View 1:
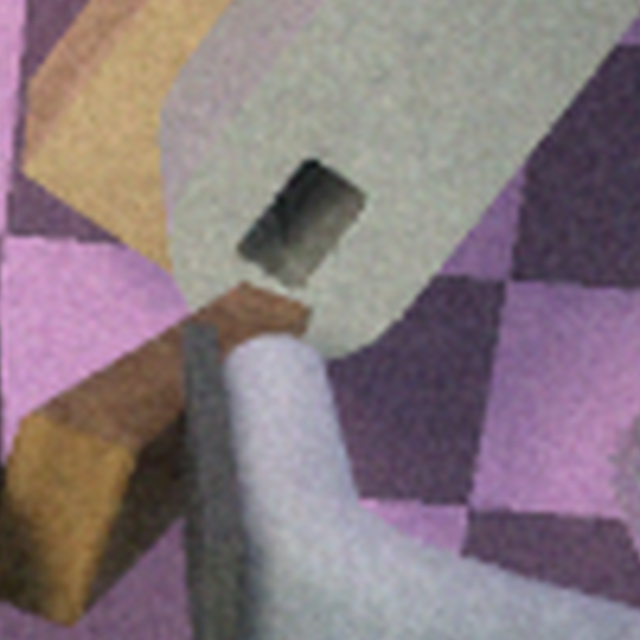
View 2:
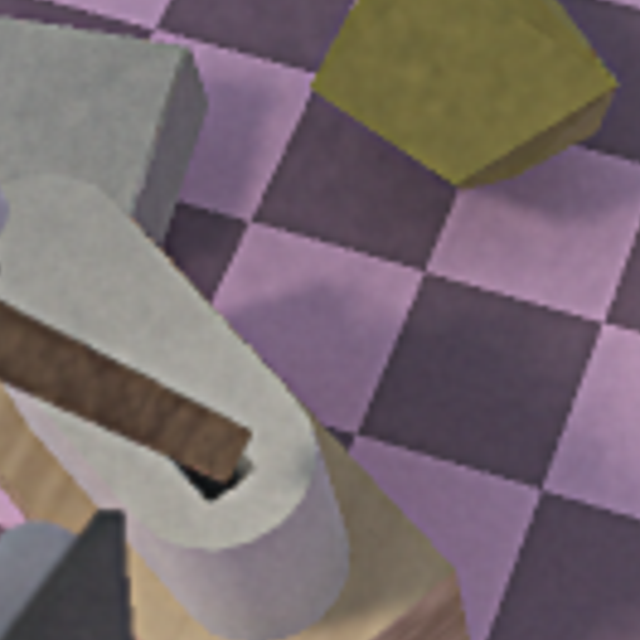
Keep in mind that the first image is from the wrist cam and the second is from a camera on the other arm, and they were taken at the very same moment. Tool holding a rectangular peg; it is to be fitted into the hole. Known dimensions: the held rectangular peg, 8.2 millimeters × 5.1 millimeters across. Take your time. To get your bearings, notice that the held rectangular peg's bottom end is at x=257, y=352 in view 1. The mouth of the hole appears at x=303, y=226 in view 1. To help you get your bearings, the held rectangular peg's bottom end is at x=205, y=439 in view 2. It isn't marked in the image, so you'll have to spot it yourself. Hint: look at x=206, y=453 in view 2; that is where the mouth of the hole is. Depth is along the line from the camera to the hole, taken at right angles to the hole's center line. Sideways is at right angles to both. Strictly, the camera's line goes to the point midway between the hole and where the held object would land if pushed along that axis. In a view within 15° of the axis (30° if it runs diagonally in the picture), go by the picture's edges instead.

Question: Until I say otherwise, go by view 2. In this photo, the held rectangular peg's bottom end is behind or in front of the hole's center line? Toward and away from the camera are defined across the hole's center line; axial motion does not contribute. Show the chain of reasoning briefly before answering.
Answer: View 2: tip at x=205, y=439, hole at x=206, y=453
View 1: tip at x=257, y=352, hole at x=303, y=226
Let g be the gap along the axis, d the offset away from view 2's camera, and s the offset to the right in view 2
s ≈ 0.4 mm
In view 2 it looks 1.2 mm out along the axis: 0.44 g + 0.9 d = 1.2
In view 1 it looks 7.1 mm out along the axis: 0.33 g - 0.36 d + 0.87 s = 7.1
Solving: g = 14.3 mm, d = -5.7 mm
=> in front
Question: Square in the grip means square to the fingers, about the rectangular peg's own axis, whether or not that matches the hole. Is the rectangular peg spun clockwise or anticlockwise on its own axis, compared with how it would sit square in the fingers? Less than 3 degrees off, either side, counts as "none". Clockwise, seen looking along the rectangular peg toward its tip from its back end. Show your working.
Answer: Across its tip, its midline runs from x=191, y=465 to x=219, y=413
Square in the fingers, that would run from x=199, y=468 to x=211, y=411
So it's rolled about 19° clockwise
=> clockwise
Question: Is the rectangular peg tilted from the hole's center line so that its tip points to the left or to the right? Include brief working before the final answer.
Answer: Tip at x=205, y=439
30 mm back along its center line: x=13, y=346
If it were straight, that would be at x=131, y=272
The difference has a component of 138.7 px to the left
At about 14.07 px/mm, that's 138.7 / 14.07 = 9.9 mm
Its back end leans asin(9.9 / 30) = 19° that way, so its tip points to the right
=> right
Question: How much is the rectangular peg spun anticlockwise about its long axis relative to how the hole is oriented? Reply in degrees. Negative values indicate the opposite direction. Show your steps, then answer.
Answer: Across its tip, its midline runs from x=191, y=465 to x=219, y=413
Matched to the hole, that would run from x=184, y=460 to x=226, y=418
So it's rolled about 18° anticlockwise
=> 18
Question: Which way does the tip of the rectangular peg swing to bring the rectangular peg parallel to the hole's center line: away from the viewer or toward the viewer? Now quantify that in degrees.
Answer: toward, 2 degrees
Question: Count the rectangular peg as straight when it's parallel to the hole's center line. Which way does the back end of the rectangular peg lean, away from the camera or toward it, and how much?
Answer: Toward the camera, 2 degrees.
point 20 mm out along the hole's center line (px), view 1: x=332, y=329
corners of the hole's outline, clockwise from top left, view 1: x=309, y=155, x=372, y=200, x=297, y=295, x=234, y=252
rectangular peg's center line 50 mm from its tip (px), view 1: x=71, y=502
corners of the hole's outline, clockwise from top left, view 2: x=154, y=440, x=202, y=405, x=257, y=467, x=210, y=503
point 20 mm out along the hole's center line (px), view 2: x=163, y=358
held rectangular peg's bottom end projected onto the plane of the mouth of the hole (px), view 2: x=232, y=501
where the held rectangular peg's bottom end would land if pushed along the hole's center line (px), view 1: x=243, y=278
